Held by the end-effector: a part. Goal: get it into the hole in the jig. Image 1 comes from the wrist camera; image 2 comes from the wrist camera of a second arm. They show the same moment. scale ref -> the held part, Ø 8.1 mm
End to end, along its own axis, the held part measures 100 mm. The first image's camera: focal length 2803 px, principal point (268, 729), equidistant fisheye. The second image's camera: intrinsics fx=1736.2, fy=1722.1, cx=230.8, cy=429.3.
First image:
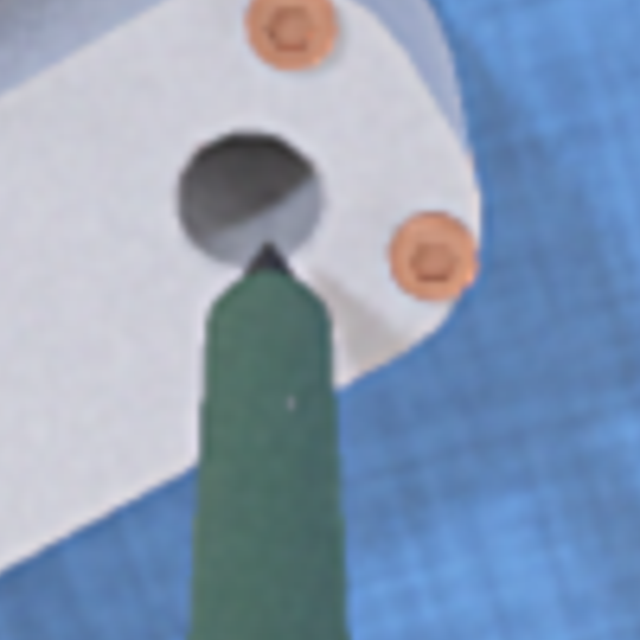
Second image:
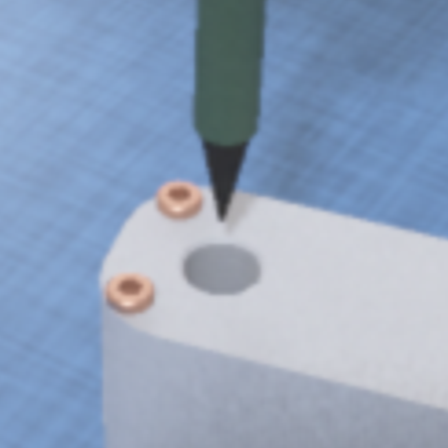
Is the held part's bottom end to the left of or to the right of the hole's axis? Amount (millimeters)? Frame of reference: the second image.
0 mm
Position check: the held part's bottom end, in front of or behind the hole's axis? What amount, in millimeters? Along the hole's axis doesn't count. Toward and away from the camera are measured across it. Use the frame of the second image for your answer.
2 mm behind
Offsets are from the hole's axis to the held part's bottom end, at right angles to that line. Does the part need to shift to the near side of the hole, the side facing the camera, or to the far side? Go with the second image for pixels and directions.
near
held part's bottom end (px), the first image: (268, 246)
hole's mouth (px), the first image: (248, 203)
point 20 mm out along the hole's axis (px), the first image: (245, 308)
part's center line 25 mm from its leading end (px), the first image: (268, 393)
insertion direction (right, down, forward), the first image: [0.00, -0.50, 0.87]
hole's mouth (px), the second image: (222, 265)
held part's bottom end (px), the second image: (221, 221)
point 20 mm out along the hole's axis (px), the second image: (227, 144)
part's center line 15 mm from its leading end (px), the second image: (225, 127)
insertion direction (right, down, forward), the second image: [-0.04, 0.67, 0.74]
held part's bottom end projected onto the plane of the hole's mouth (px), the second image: (220, 257)
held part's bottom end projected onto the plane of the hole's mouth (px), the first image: (269, 215)
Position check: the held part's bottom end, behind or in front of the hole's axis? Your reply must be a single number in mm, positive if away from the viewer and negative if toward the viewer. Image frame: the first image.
+1
